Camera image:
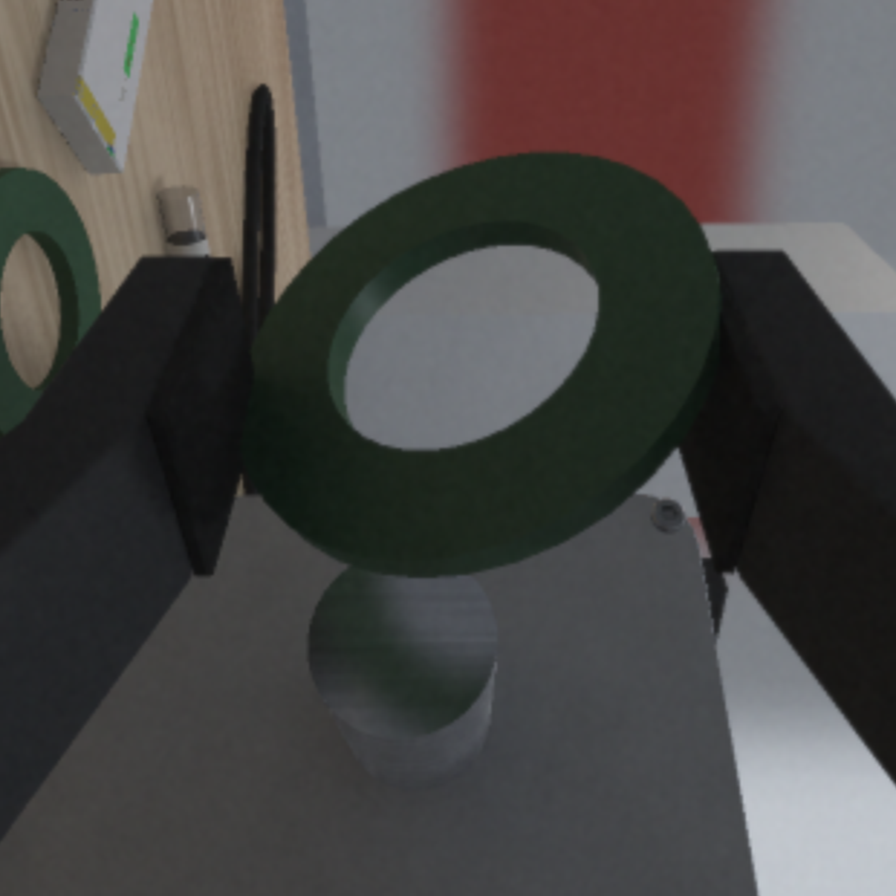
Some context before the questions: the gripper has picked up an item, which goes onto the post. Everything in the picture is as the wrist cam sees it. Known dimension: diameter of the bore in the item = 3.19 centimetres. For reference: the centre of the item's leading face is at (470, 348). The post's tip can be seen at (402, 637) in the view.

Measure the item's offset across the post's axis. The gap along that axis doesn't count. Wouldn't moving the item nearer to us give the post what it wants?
Yes
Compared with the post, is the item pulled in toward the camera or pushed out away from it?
Pushed out
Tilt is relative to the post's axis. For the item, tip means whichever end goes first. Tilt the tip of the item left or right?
Left
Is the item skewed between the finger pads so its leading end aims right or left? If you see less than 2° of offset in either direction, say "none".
right
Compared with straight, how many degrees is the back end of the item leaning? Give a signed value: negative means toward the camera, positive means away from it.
+7°
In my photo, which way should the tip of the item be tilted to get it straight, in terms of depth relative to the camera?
Away from the camera
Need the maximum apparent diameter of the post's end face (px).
194
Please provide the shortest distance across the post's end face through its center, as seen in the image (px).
186
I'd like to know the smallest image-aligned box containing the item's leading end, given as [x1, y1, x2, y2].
[256, 177, 724, 579]
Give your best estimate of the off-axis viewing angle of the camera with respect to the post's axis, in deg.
17
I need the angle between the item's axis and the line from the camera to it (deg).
45
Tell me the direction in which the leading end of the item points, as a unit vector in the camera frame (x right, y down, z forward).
[0.37, 0.58, 0.72]
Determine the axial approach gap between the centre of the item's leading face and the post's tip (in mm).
35.6
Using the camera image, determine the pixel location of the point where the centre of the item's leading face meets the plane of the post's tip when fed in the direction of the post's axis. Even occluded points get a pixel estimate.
(469, 489)
